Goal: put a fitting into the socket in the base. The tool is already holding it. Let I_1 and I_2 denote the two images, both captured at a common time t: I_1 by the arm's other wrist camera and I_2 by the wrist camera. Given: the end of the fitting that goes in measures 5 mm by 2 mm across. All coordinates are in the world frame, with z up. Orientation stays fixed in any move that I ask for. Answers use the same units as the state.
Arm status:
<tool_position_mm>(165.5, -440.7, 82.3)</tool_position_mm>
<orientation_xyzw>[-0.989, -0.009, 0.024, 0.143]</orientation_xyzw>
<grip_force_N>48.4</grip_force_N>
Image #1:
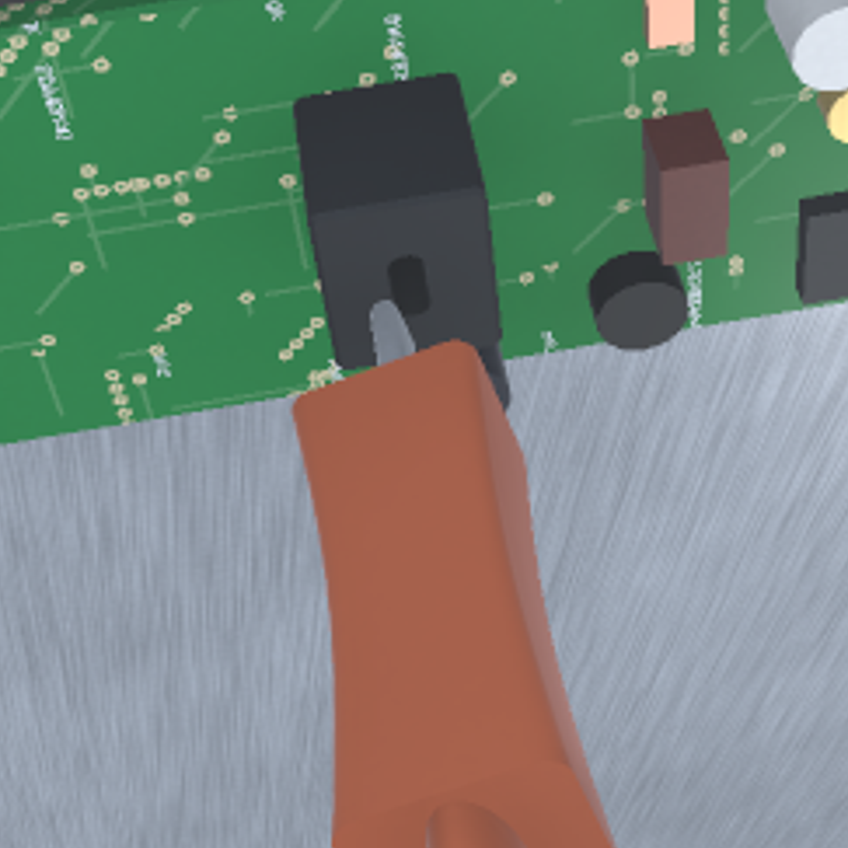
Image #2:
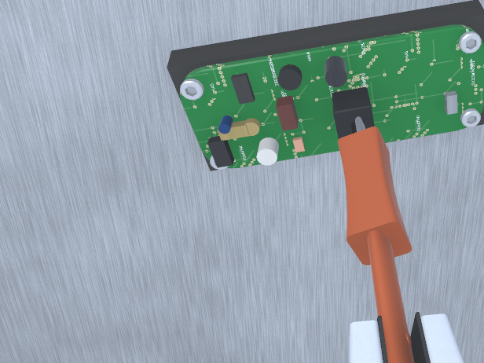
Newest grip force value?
48.4 N
